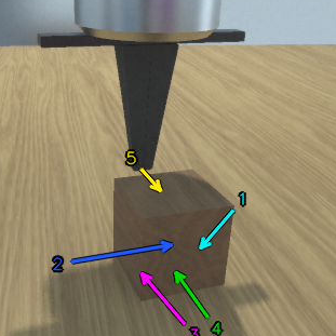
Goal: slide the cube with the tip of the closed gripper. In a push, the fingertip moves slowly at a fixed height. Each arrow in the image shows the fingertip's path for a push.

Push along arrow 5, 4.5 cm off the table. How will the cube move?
It slides along with almost no turn.
